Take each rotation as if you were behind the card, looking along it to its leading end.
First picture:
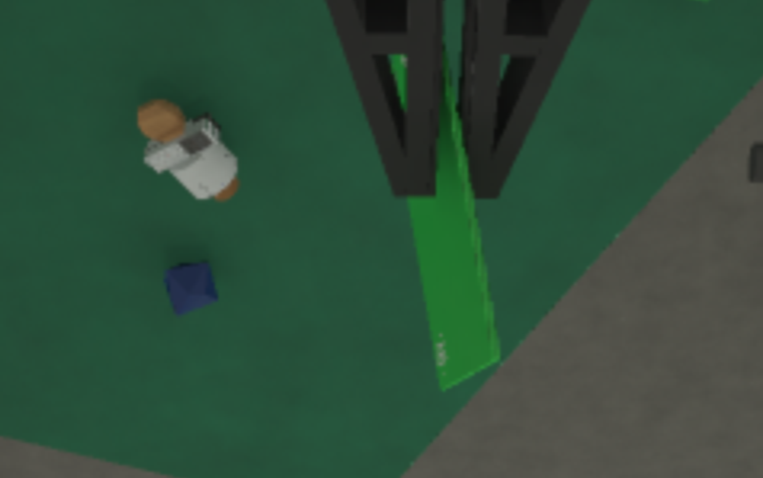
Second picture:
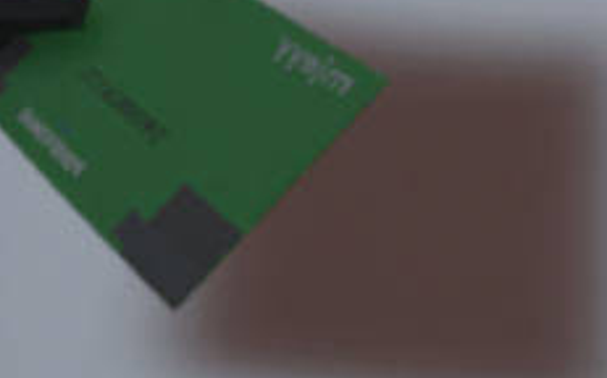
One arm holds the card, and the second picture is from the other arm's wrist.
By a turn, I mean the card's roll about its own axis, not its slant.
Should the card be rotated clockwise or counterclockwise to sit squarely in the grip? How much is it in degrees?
9.5 deg clockwise

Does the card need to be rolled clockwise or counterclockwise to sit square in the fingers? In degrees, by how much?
9.5 deg clockwise
